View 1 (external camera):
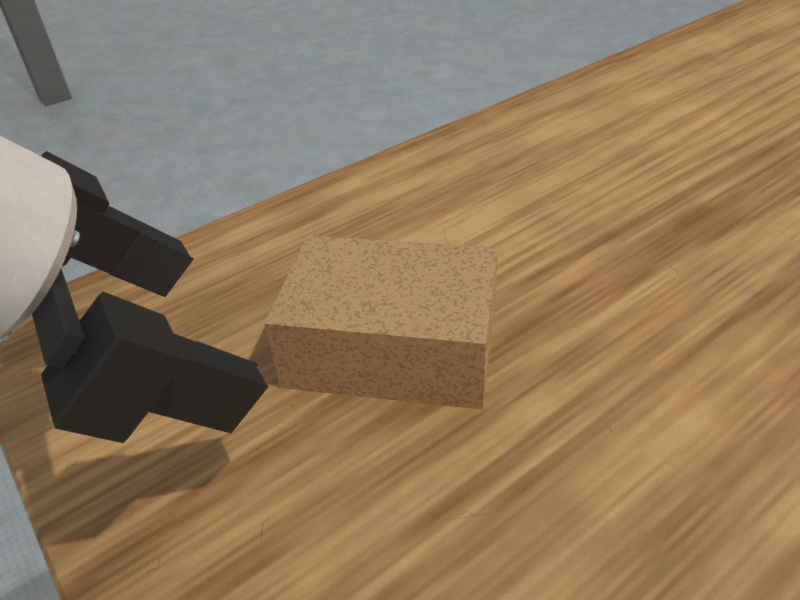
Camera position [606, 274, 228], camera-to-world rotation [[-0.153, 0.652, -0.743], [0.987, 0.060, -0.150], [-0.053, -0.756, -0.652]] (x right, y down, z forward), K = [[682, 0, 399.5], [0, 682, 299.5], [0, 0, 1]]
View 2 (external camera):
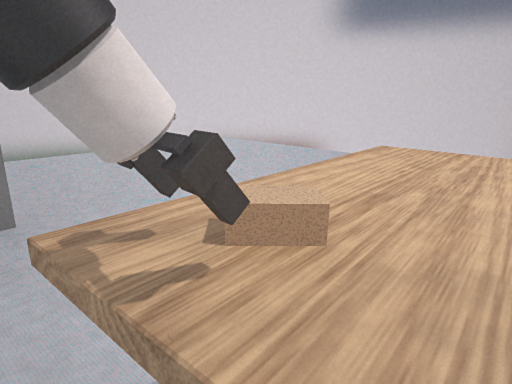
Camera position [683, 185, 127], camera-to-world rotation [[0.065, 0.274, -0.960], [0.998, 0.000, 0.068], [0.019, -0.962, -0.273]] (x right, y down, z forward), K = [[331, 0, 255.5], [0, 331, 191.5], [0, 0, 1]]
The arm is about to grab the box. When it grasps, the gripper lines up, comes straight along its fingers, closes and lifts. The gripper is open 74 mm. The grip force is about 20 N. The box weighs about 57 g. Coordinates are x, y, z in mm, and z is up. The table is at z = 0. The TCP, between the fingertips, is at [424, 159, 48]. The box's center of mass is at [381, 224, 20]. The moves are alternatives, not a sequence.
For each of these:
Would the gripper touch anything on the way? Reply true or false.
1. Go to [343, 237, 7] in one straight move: true
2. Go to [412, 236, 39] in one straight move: true
